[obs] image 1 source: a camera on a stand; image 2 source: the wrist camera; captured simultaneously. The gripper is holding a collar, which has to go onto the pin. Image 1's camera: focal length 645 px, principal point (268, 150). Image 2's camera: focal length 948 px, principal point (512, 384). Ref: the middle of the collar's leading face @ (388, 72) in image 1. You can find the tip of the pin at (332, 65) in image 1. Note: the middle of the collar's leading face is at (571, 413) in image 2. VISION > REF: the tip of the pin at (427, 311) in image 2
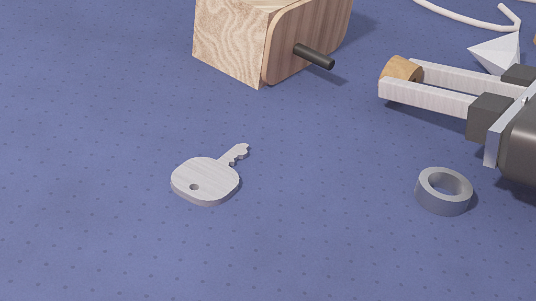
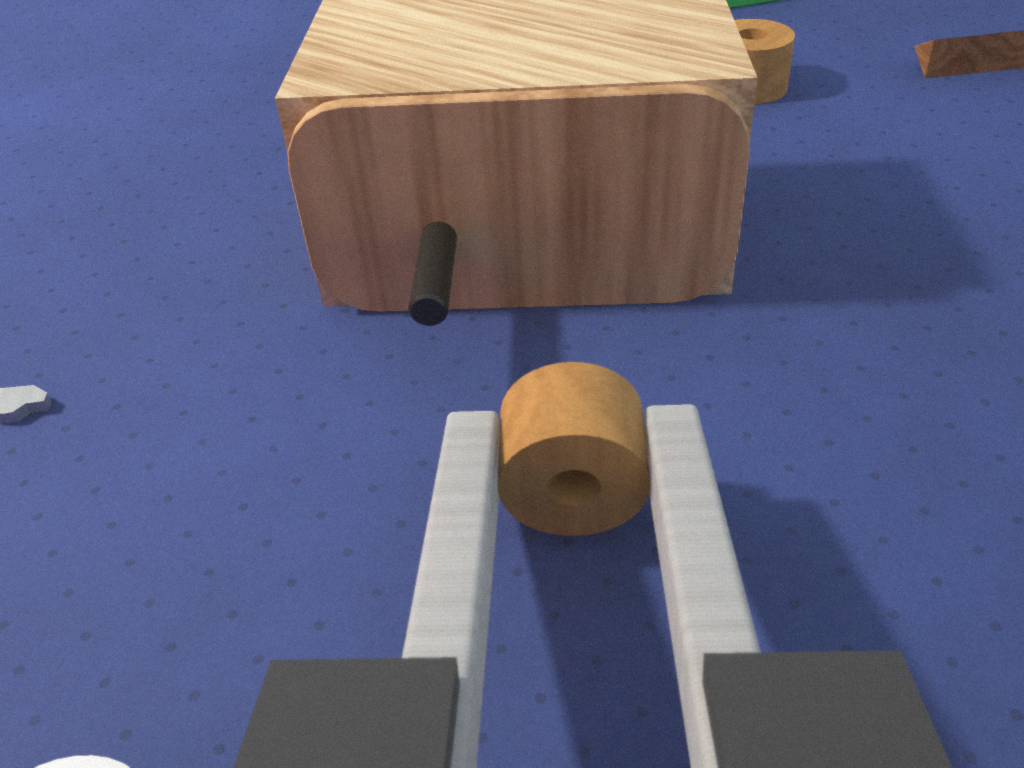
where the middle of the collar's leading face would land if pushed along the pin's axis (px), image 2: (568, 323)
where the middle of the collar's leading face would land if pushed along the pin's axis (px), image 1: (353, 57)
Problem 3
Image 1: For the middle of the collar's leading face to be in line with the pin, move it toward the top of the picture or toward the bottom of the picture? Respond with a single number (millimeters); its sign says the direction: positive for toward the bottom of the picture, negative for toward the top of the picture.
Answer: 8.3
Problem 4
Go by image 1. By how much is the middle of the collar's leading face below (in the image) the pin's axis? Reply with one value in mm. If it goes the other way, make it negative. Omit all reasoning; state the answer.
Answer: -8.3
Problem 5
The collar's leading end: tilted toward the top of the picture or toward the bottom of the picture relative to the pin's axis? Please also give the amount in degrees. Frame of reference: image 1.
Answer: up, 1.3 deg
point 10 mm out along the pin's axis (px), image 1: (348, 73)
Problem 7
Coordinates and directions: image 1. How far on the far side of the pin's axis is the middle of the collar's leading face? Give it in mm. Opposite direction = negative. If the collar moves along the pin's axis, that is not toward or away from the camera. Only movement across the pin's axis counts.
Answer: 20.8
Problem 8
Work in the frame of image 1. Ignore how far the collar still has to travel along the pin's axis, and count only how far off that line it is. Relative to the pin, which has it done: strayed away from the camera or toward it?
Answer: away
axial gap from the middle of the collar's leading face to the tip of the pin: 20.9 mm
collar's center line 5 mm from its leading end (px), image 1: (396, 77)
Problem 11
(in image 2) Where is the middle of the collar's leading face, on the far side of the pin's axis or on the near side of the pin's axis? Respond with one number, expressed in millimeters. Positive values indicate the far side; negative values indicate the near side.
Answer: 0.7
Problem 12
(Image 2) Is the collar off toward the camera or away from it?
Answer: away
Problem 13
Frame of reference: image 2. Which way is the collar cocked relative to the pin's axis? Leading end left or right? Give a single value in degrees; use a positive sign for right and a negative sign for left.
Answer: -0.3
